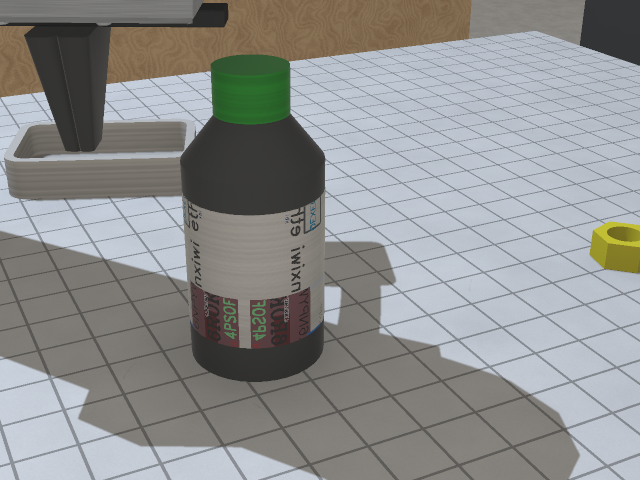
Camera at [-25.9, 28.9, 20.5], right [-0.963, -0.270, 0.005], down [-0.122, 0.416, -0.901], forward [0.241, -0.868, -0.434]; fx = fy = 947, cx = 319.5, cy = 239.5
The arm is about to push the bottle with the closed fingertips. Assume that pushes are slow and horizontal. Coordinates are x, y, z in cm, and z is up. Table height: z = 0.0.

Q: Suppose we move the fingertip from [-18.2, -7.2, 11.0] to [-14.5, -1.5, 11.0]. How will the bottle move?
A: It starts to tip over.
